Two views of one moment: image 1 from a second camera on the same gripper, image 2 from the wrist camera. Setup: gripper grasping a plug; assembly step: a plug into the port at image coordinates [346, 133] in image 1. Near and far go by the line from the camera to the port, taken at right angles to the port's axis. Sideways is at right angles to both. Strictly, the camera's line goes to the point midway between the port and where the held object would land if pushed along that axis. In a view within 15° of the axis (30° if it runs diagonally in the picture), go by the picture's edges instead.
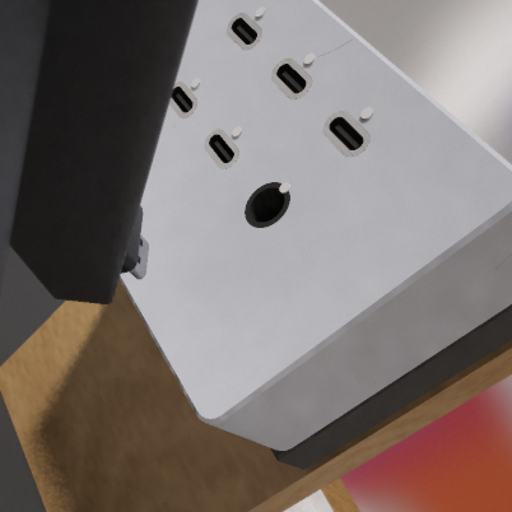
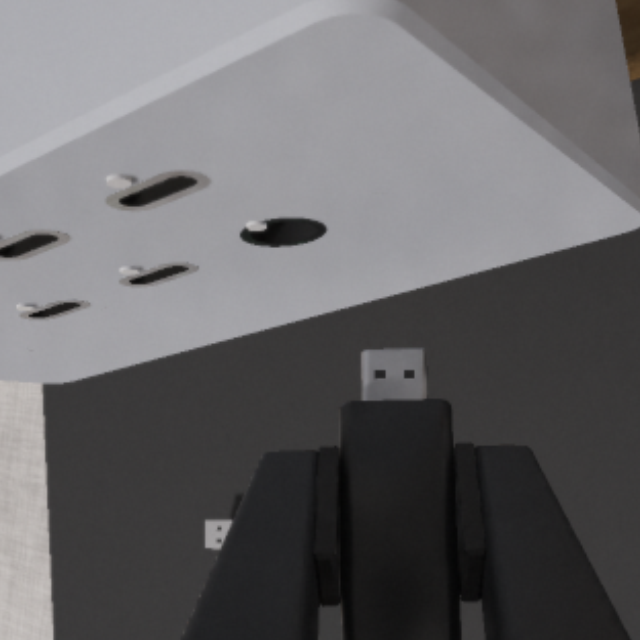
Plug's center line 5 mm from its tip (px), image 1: (130, 247)
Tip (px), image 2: (393, 350)
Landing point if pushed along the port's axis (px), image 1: (167, 280)
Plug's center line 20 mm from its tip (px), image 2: (398, 510)
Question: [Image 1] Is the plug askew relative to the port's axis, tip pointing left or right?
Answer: Left
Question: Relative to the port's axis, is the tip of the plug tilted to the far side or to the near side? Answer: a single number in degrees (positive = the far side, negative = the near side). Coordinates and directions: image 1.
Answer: -2
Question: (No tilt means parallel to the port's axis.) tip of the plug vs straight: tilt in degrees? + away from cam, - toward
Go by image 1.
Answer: -2°
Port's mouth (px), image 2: (157, 191)
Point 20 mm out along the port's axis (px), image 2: (171, 418)
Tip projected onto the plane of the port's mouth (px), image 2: (385, 277)
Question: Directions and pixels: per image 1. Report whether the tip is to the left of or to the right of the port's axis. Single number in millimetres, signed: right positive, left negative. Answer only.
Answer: -40.7
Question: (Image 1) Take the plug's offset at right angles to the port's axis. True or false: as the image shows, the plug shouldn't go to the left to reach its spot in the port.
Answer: True
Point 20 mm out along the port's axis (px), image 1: (313, 51)
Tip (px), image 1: (142, 261)
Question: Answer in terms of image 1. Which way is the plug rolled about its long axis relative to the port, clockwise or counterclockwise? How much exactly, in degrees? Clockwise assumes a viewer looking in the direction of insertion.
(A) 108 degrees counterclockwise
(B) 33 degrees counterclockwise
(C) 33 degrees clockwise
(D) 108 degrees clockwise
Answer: C
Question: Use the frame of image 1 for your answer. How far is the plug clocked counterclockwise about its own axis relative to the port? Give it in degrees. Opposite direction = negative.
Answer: -33
